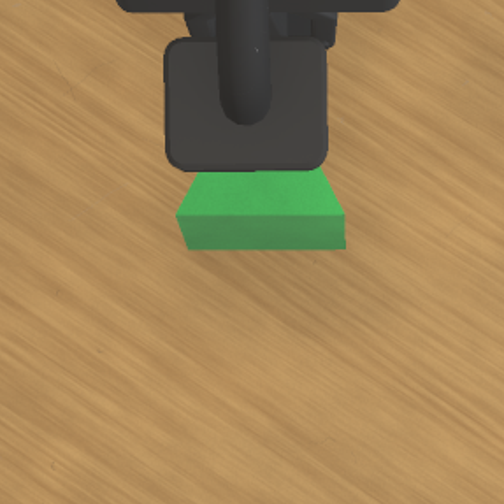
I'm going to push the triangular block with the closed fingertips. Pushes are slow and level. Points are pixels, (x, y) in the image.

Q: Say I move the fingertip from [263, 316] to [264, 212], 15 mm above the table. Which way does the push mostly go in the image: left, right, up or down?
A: up

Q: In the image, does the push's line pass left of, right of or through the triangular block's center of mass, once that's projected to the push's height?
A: Through it

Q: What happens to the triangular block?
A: It slides along with almost no turn.
